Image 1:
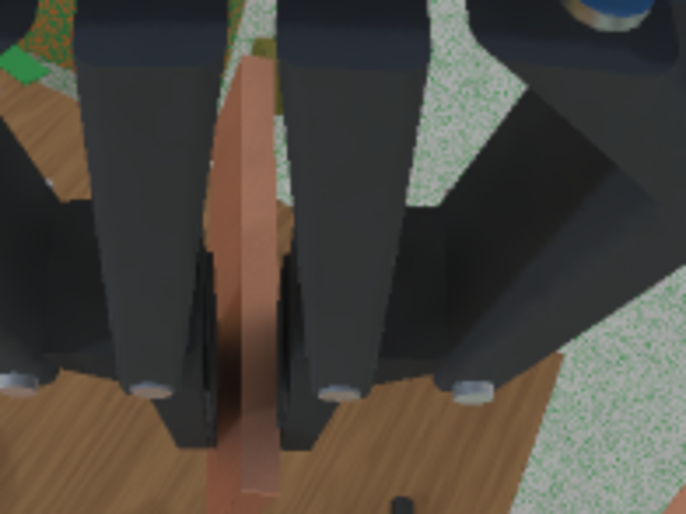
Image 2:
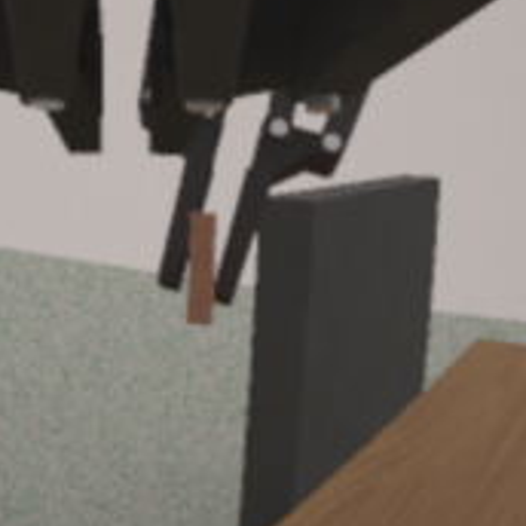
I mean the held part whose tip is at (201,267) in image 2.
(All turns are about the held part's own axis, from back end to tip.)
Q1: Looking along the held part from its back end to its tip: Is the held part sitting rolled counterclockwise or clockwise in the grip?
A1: Clockwise

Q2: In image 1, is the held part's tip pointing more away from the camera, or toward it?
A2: Away

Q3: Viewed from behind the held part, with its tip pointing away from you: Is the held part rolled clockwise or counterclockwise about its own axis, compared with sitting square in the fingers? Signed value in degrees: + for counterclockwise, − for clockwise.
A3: -13
